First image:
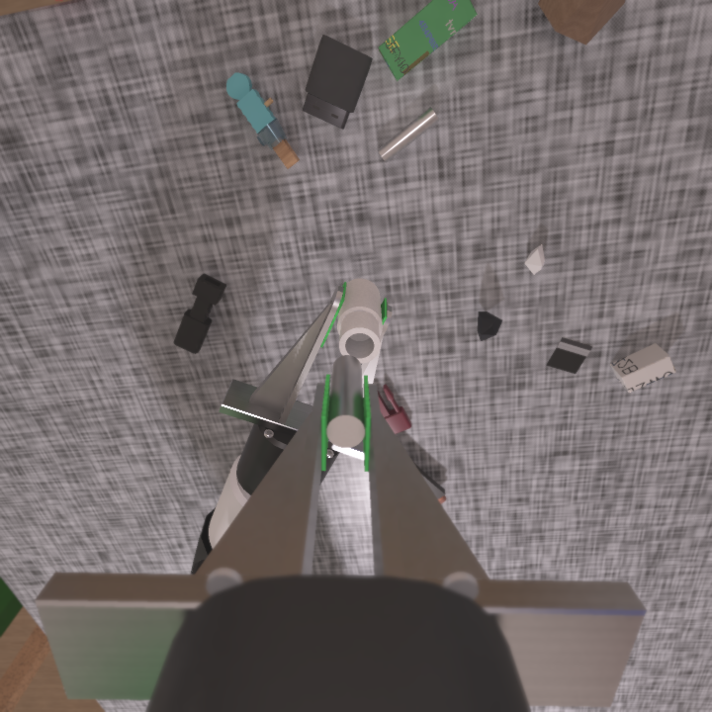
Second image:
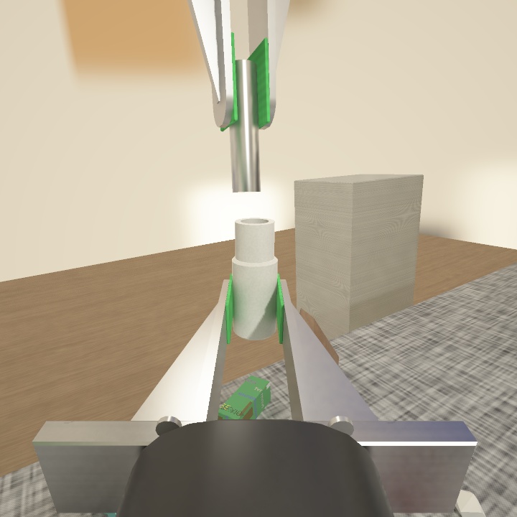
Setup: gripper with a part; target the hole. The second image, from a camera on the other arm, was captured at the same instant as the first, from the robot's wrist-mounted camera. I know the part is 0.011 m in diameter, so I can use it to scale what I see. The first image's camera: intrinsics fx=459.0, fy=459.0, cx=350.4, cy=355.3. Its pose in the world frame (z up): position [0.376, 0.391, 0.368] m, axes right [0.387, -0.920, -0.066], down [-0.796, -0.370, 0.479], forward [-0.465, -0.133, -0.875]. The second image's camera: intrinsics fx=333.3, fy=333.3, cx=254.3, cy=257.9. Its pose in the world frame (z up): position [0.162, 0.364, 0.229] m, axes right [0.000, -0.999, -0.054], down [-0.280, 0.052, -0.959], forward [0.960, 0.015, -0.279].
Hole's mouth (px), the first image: (359, 346)
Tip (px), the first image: (347, 368)
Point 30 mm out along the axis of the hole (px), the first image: (359, 389)
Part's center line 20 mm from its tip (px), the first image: (346, 392)
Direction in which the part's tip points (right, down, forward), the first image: [0.00, -0.38, 0.93]
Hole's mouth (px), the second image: (254, 221)
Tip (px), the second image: (246, 192)
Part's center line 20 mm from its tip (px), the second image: (244, 138)
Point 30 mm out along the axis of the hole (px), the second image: (254, 143)
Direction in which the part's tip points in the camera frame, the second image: [0.04, 0.99, 0.16]
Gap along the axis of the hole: 12.0 mm
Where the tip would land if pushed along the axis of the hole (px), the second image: (246, 223)
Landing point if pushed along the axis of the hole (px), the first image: (347, 352)
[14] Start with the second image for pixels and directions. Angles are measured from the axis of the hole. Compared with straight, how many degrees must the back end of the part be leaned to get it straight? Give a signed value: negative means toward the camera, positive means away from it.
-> -8°
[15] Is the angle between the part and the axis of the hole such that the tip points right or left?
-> Right
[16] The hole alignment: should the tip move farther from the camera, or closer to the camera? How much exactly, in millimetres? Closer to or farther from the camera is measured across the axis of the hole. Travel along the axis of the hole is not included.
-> 4.6 mm farther
